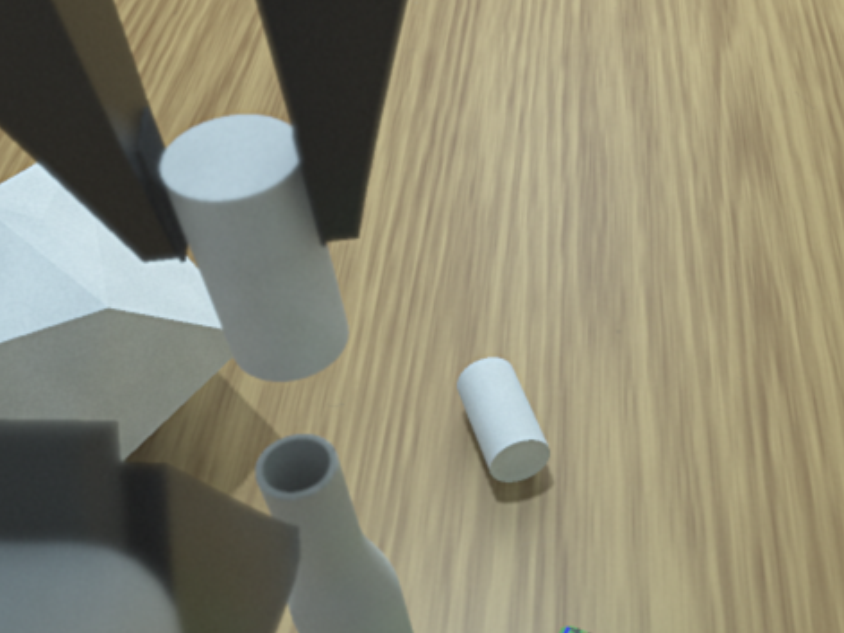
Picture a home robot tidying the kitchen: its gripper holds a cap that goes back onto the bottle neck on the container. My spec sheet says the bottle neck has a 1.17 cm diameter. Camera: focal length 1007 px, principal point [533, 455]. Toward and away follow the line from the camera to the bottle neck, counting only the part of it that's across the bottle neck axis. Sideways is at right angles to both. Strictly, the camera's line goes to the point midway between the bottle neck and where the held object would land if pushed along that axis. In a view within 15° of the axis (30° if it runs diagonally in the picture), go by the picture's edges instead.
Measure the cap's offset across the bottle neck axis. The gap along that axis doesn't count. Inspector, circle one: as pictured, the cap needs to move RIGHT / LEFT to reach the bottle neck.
Left
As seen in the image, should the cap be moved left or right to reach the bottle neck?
Left
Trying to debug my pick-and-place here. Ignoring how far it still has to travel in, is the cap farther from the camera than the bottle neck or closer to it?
Farther
